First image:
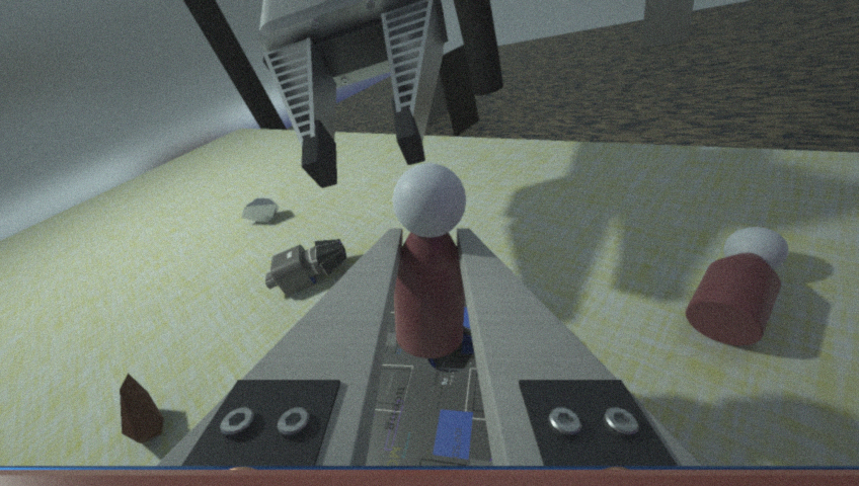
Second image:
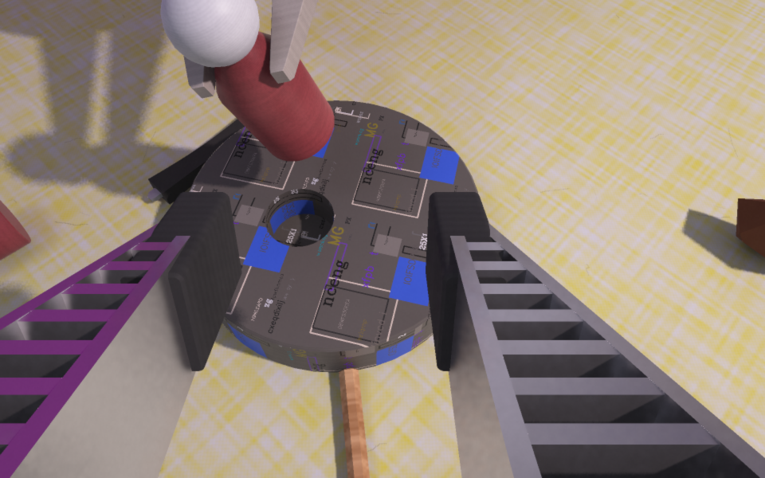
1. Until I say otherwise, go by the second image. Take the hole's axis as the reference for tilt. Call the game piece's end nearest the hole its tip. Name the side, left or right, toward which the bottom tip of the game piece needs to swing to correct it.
left

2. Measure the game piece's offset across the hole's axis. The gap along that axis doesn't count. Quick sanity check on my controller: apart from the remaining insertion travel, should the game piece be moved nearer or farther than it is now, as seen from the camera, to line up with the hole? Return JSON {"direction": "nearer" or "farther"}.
{"direction": "nearer"}

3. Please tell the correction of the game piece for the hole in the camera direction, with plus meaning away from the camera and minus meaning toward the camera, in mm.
-14.8 mm

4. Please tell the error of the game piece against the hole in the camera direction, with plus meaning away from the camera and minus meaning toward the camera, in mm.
+14.8 mm

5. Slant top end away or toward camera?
away

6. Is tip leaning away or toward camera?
away

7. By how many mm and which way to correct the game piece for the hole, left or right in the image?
5.8 mm left

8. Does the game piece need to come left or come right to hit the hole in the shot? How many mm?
Left, 5.8 mm
